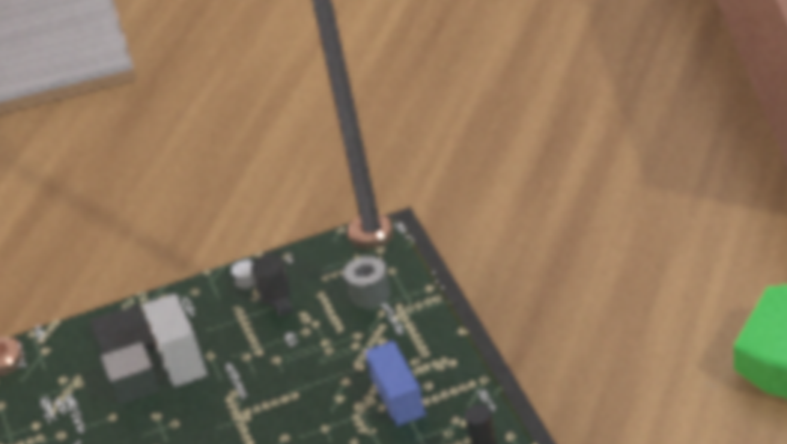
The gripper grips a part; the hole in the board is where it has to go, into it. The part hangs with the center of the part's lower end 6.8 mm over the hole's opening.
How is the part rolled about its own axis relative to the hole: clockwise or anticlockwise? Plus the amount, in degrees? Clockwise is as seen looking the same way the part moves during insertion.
Can't tell exactly from this view: somewhere between 34.0° clockwise and 19.0° anticlockwise. A closer look or another angle would help.
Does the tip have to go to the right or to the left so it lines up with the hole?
Left
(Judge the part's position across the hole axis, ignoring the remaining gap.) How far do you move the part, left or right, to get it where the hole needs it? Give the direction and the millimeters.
2.4 mm left
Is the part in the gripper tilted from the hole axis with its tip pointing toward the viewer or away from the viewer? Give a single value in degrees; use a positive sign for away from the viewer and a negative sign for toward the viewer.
-29.2
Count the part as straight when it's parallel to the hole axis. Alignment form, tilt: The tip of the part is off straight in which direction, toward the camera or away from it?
The tip is off straight by 29.2° toward the camera.
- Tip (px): [372, 232]
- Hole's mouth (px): [364, 270]
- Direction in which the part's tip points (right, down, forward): [0.16, 0.94, 0.31]
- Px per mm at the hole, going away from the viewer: 4.4
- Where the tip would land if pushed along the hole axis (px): [380, 267]
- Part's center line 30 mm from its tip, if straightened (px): [333, 58]
